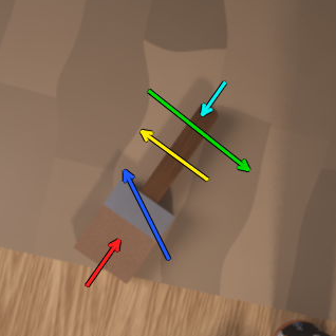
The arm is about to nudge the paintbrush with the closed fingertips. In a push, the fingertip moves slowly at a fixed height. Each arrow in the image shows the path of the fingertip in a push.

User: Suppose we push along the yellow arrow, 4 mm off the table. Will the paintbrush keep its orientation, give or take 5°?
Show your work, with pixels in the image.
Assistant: The push goes from (207, 179) to (142, 131).
In the image, it goes mostly left.
The center of mass is at (143, 205).
The push's line passes above the center of mass.
Pushing left, above the center of mass, turns it counterclockwise.
Answer: No
